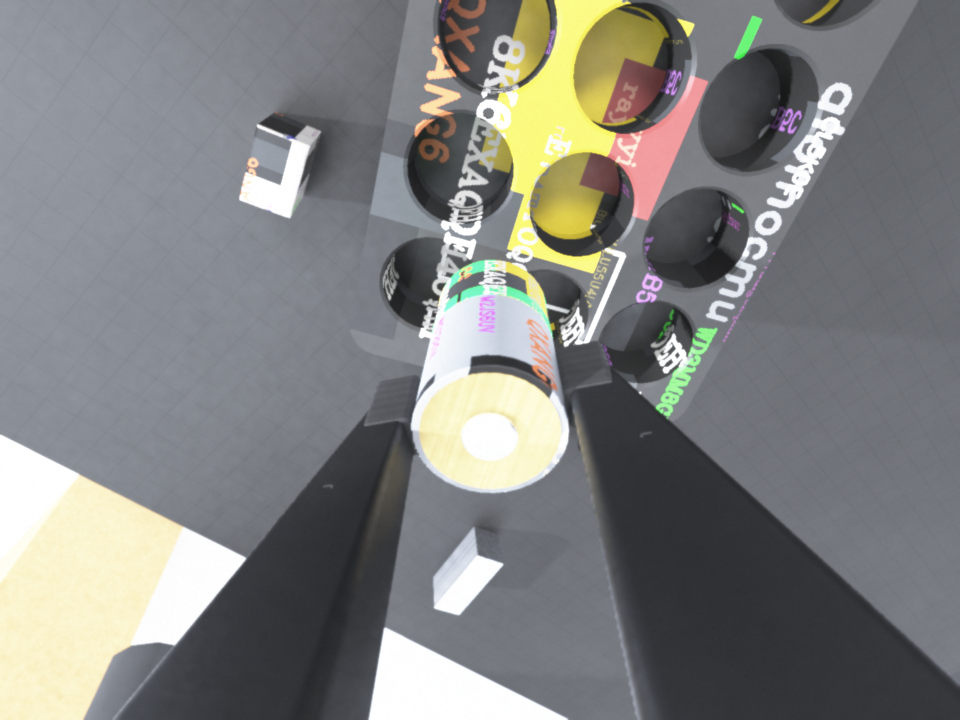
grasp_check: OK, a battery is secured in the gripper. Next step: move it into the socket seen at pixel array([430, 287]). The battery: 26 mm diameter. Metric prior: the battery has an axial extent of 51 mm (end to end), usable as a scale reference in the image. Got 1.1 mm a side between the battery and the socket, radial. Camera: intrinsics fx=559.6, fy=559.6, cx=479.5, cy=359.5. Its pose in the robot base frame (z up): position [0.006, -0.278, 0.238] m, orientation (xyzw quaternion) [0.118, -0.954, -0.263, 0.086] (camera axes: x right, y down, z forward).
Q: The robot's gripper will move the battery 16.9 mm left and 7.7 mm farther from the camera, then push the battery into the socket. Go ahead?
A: Yes. It's already straight, so go ahead.
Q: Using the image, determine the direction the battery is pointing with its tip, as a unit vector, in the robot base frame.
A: [-0.14, 0.01, -0.99]
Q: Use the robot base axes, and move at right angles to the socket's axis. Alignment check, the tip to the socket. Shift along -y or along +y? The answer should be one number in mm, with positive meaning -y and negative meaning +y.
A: -9.8
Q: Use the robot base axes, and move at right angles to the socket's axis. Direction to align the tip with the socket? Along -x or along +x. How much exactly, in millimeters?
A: 15.7 mm +x
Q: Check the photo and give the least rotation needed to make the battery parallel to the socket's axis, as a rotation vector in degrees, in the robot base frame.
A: [-1, 0, 0]
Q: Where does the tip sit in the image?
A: [492, 310]
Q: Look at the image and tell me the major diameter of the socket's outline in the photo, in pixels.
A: 97
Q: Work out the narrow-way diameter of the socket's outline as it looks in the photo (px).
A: 89
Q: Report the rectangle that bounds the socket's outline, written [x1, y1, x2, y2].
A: [382, 240, 478, 330]
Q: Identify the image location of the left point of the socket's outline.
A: [382, 280]
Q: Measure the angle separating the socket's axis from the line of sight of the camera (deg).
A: 23
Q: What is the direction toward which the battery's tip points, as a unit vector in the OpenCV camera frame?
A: [0.03, -0.48, 0.87]
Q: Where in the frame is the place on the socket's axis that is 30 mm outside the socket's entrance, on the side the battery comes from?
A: [418, 334]
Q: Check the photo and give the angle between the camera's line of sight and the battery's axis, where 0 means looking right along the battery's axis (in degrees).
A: 24
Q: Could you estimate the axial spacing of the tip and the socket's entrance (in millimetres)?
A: 26.9
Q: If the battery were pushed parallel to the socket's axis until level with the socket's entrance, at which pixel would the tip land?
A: [492, 271]
